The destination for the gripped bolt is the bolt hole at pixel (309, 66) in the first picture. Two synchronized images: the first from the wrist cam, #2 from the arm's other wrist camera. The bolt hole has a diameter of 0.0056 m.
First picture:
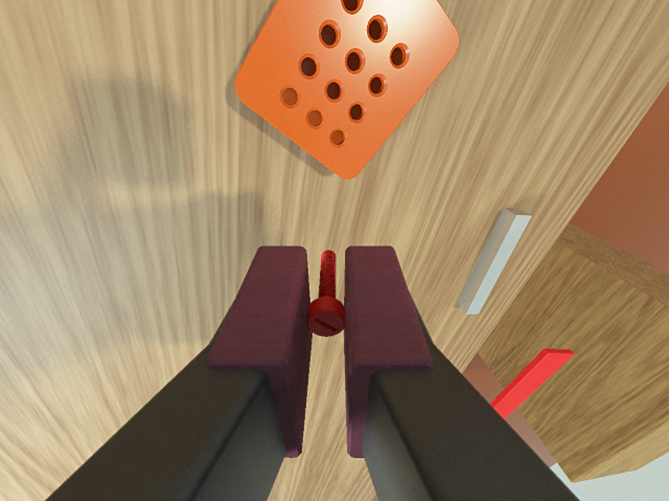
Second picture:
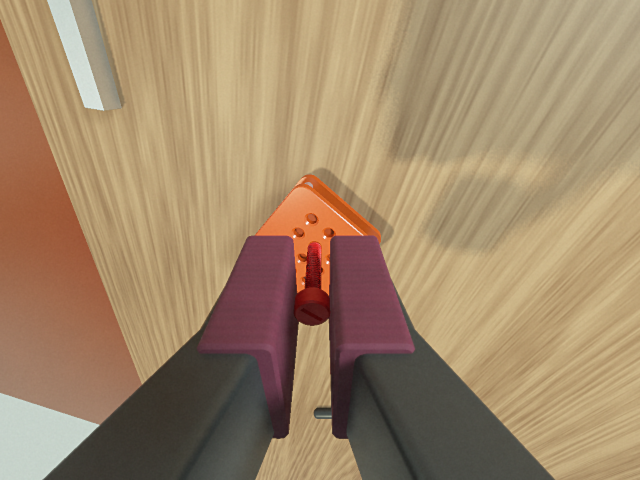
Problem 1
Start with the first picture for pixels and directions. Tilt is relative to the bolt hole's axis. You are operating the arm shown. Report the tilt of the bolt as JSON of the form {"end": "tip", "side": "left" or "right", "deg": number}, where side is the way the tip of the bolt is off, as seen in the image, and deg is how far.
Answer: {"end": "tip", "side": "right", "deg": 10}
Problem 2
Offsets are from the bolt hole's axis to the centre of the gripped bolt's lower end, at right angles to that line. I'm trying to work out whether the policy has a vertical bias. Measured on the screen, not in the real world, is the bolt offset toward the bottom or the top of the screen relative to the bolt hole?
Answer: Bottom
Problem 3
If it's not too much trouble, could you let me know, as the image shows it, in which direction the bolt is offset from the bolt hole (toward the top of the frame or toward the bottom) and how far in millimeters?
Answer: Toward the bottom of the frame, 43 mm
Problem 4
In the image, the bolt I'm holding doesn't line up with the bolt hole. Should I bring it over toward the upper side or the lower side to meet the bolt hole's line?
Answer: upper
